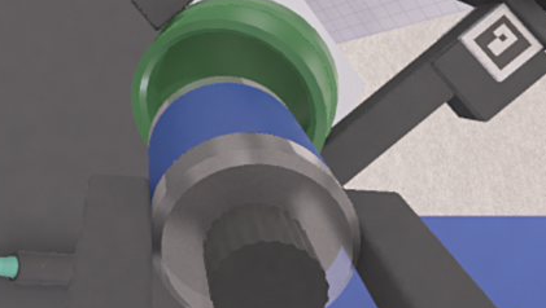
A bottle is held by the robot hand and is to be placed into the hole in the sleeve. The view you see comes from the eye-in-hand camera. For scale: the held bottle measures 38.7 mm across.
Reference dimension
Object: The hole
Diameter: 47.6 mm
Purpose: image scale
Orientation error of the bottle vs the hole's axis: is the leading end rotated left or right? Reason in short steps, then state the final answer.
Leading end at [221, 143]
50 mm back along its center line: [257, 256]
If it were straight, that would be at [159, 262]
The difference has a component of 82.3 px right
At about 5.7 px/mm, that's 82.3 / 5.7 = 14.4 mm
Its tail end leans asin(14.4 / 50) = 17° that way, so its leading end points left
=> Left
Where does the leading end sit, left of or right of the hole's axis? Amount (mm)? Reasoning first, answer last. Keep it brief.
Leading end at [221, 143], hole at [221, 111]
Gap along the axis ≈ 15.2 mm
Pushed straight in, it lands at [234, 119]
Its miss has a component of 14.2 px right
Scale that way ≈ 3.62 px/mm
Offset = 14.2 / 3.62 = 3.9 mm
=> 3.9 mm right
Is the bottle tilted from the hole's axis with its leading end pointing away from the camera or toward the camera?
Away
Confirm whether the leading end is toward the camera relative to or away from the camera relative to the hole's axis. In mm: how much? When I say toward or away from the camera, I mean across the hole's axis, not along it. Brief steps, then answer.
Leading end at [221, 143], hole at [221, 111]
Gap along the axis ≈ 15.2 mm
Pushed straight in, it lands at [234, 119]
Its miss has a component of 0.5 px away from the camera
Scale that way ≈ 3.04 px/mm
Offset = 0.5 / 3.04 = 0.2 mm
=> 0.2 mm away
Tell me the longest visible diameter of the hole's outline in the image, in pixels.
171
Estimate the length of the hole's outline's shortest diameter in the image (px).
144
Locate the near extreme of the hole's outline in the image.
[258, 44]
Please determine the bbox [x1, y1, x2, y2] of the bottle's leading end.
[155, 81, 288, 202]
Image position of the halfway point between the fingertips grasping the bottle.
[239, 203]
